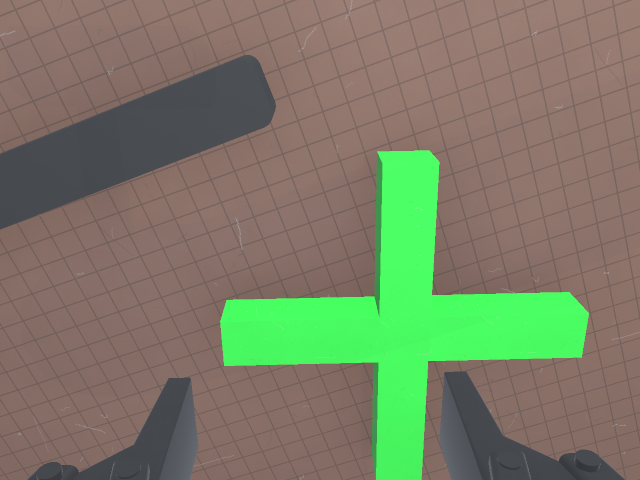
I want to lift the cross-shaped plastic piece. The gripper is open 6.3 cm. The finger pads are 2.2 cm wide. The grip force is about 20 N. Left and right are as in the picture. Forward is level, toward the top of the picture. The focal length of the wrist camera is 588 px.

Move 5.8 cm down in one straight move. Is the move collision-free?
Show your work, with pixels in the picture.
Path of the gripper's tip: (318, 410) to (316, 305)
Height above the table: 13.6 cm to 7.8 cm
Nothing is in the way.
Answer: Yes

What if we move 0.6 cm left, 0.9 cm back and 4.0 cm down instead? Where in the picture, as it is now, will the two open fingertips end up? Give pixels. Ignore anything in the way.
(200, 359) and (395, 355)

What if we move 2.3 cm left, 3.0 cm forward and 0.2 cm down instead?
(92, 303) and (355, 298)

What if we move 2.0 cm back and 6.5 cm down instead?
(231, 347) and (401, 343)
